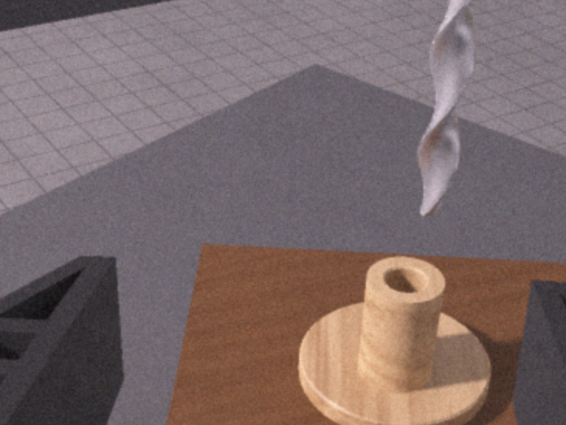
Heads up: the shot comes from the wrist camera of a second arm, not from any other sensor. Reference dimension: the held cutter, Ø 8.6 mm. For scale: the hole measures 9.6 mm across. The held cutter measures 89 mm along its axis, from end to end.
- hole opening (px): (405, 279)
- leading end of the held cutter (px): (431, 205)
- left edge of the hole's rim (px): (384, 276)
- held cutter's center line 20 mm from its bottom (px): (442, 122)
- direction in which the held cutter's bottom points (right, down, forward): [-0.04, 0.75, 0.66]
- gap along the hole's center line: 19.9 mm
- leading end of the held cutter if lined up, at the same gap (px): (415, 203)
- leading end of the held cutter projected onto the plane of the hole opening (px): (420, 280)
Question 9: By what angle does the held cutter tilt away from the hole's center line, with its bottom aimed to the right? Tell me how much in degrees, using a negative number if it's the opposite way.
+0.1
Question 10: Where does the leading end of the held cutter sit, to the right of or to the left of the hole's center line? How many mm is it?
3.3 mm right
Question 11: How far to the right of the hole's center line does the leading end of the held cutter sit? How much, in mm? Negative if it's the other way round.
+3.3
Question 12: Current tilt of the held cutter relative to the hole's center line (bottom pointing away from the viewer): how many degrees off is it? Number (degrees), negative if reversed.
+3.2
